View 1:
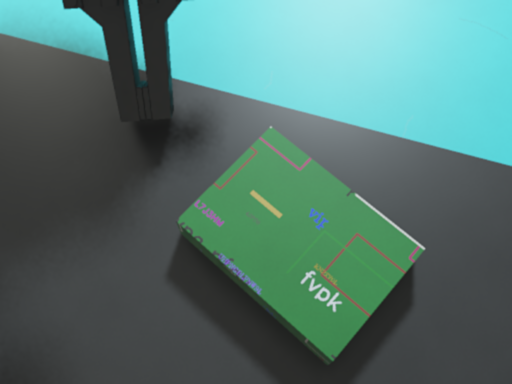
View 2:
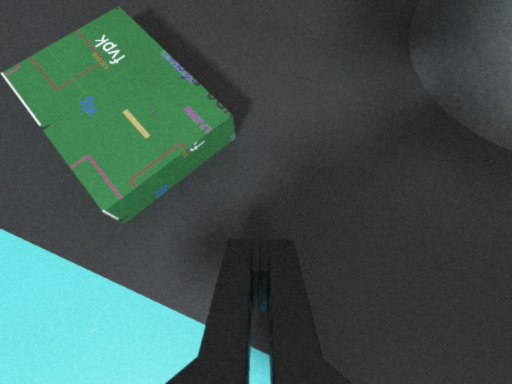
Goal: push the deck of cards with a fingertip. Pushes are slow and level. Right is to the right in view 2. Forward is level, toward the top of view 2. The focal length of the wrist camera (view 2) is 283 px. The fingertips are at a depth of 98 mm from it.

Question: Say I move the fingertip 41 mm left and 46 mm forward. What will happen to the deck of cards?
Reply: It slides along with almost no turn.

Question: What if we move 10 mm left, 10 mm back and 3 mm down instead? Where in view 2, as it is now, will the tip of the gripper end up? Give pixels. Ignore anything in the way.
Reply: (230, 292)

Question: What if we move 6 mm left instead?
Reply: (242, 259)

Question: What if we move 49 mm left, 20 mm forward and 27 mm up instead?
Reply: (85, 174)

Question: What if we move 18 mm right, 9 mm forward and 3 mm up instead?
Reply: (313, 231)
